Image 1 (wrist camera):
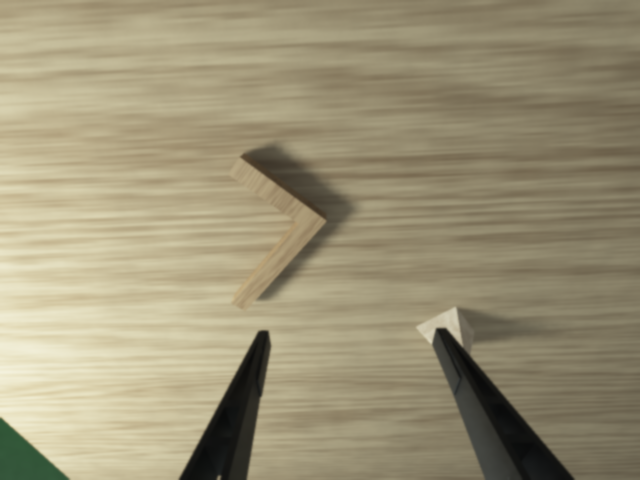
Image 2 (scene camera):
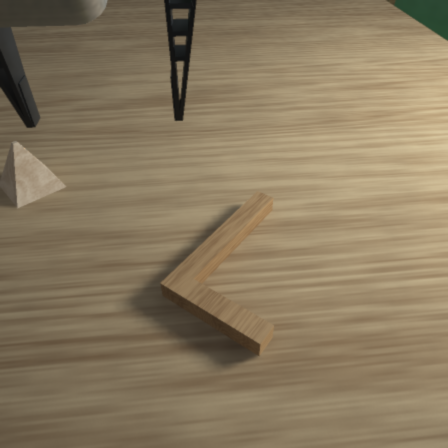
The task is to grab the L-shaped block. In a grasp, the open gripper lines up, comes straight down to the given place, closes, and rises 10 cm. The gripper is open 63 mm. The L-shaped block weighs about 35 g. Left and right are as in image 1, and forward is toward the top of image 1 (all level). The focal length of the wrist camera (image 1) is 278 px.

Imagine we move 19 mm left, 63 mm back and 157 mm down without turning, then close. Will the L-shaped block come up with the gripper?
No

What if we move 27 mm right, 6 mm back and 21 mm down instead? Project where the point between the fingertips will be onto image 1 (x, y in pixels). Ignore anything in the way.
[405, 310]

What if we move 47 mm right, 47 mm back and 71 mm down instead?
[404, 302]

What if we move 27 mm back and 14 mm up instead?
[351, 412]

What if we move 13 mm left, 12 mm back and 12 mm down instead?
[318, 333]

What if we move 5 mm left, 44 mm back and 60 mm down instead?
[330, 310]

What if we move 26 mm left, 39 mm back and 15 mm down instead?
[292, 366]

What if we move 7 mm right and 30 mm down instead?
[359, 287]

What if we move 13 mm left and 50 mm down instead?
[319, 263]
